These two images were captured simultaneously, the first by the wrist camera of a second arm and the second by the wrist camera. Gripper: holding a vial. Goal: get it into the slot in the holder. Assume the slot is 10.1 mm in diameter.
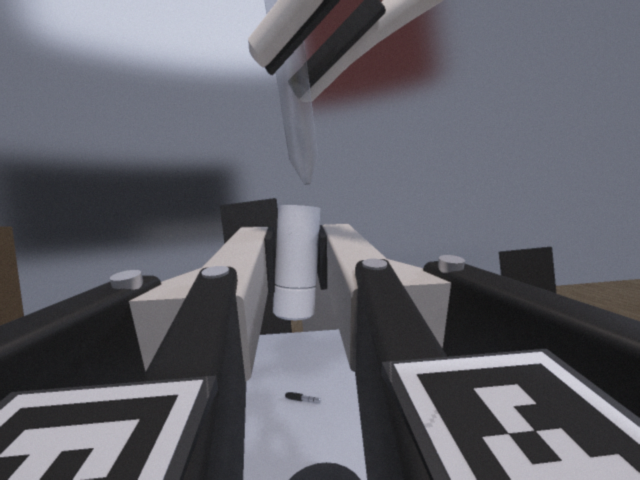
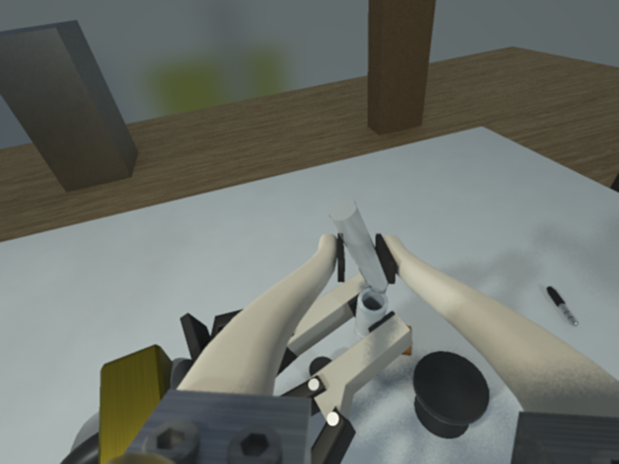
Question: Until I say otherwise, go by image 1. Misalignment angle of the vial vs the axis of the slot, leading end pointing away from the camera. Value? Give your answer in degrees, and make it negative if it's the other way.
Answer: 17.5
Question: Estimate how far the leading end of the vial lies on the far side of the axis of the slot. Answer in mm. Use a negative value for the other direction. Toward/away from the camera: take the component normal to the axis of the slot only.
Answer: 3
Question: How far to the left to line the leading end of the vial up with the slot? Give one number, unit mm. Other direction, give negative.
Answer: 2
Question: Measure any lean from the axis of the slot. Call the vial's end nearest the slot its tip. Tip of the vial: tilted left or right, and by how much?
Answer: Right by 11.4°
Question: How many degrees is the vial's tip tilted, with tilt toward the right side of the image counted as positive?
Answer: 11.4°
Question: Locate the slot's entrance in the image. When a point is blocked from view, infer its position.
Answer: (299, 207)
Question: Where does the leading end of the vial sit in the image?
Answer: (307, 184)
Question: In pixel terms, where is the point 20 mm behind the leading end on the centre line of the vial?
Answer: (298, 118)
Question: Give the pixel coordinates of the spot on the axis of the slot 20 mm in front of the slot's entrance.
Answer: (302, 144)
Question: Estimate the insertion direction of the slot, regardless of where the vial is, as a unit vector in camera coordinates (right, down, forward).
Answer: [-0.06, 1.00, 0.04]
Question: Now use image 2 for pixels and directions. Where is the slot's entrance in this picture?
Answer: (373, 300)
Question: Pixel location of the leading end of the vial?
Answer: (383, 292)
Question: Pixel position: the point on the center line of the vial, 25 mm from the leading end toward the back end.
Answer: (366, 258)
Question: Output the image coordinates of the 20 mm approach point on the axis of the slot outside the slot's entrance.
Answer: (377, 275)
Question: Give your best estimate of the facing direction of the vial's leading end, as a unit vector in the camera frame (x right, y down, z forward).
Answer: [0.40, 0.64, 0.65]
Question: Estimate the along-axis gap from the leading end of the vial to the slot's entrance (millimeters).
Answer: 8 mm
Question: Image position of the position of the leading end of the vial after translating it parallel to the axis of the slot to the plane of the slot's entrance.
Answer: (381, 301)
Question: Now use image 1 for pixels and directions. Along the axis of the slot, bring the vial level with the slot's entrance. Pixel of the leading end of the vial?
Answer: (306, 208)
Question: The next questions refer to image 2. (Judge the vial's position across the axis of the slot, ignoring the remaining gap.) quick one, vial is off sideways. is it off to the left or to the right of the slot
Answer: to the right
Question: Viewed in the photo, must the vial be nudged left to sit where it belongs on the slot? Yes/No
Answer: Yes
